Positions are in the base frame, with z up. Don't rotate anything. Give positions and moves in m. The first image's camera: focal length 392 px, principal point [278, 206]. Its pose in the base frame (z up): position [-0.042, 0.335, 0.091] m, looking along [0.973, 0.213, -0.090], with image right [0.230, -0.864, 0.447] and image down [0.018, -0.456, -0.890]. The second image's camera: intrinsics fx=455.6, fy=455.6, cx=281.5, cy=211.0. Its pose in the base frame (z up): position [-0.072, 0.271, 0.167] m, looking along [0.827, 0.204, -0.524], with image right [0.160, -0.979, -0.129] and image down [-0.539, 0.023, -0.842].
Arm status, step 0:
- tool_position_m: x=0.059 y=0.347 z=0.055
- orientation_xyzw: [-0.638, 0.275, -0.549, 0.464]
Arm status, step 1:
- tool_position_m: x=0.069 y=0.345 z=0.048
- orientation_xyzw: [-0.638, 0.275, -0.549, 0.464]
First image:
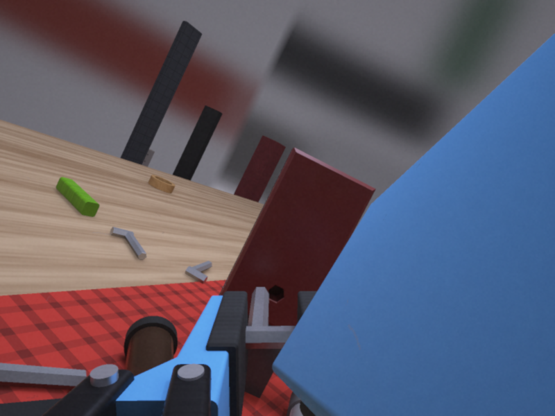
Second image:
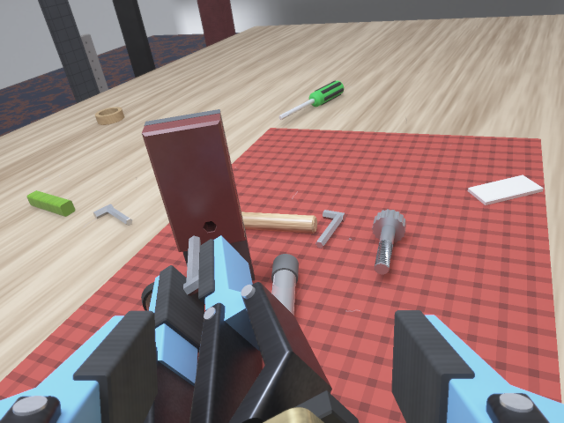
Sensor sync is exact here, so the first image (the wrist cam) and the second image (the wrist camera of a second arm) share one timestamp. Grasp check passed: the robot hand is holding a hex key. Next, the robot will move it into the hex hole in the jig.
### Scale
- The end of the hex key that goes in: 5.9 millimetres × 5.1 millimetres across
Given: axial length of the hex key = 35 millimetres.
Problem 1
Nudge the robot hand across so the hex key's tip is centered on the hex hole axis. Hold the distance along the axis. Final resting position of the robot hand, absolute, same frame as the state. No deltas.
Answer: x=0.071 y=0.338 z=0.047

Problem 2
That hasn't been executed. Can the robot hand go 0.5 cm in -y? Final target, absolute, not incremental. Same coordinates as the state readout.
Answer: x=0.069 y=0.340 z=0.048
